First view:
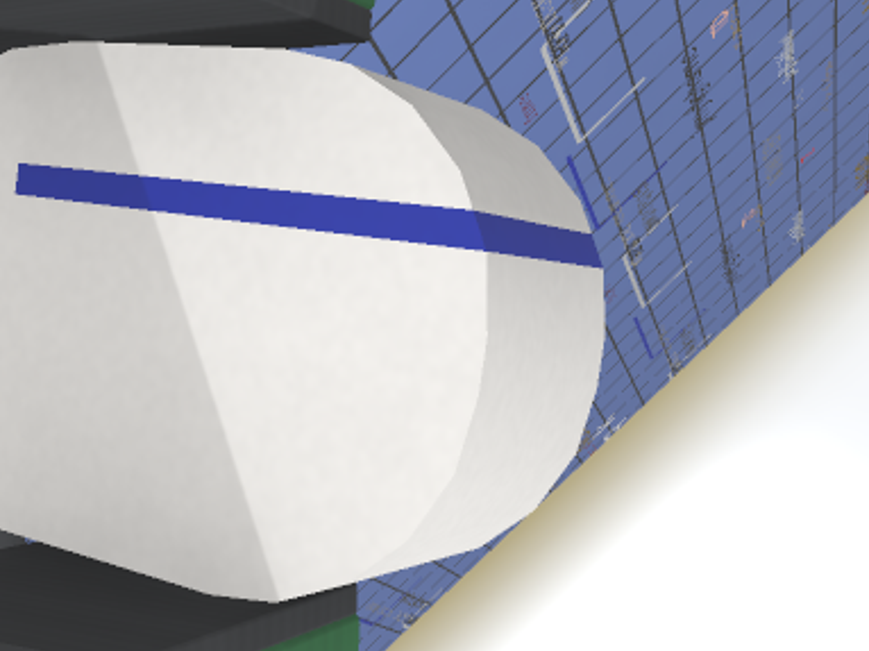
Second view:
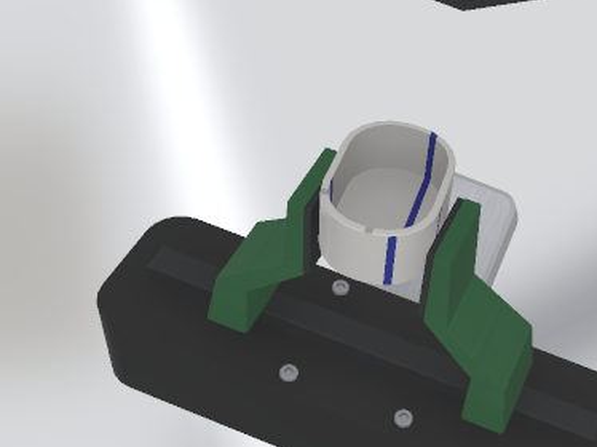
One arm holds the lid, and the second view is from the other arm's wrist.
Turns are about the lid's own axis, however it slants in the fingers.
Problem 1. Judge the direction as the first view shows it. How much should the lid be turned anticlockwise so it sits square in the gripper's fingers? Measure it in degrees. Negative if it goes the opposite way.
7
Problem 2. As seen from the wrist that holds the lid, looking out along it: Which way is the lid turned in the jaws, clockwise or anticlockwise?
Clockwise
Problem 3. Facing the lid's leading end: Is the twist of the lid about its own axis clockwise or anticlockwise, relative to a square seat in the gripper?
Anticlockwise
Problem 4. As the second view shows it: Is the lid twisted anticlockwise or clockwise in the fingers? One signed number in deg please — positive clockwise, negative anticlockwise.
-7
